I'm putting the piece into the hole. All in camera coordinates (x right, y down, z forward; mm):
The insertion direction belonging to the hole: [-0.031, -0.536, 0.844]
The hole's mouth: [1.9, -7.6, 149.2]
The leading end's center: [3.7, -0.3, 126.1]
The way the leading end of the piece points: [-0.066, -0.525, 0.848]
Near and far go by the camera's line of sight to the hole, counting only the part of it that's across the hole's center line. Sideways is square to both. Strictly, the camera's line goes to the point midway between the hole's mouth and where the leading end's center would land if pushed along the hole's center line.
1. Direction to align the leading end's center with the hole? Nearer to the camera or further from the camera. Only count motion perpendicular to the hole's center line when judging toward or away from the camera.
further

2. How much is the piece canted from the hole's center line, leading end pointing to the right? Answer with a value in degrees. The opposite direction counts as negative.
-2

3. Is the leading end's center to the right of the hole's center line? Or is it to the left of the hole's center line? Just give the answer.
right
